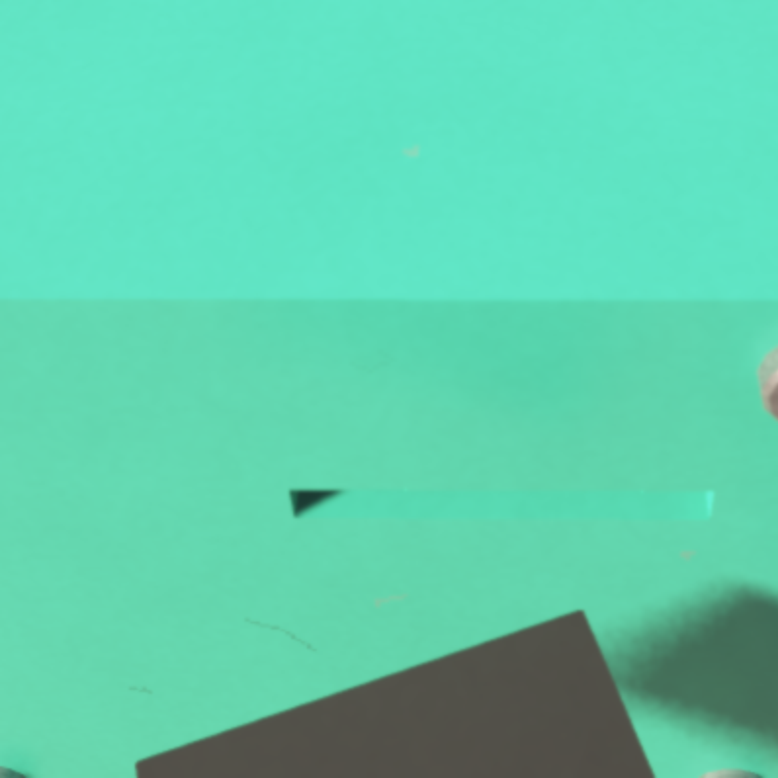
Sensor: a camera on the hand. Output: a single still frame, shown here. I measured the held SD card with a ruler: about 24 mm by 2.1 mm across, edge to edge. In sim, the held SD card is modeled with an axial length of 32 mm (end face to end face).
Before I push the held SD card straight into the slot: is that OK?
No. Swing the held SD card's rear end 20° to the left, pivoting on its leading end. Shift the held SD card 7 mm to the right and 1 mm toward the viewer. Then push it straight in.
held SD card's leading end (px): (369, 689)
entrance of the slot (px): (501, 504)
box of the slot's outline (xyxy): [288, 489, 713, 519]
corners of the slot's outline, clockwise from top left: (288, 489), (713, 491), (709, 519), (294, 518)
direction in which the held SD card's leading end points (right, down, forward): [-0.34, -0.57, 0.75]
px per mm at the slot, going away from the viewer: 10.0
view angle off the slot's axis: 56°
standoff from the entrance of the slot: 11 mm
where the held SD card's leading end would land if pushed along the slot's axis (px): (387, 507)
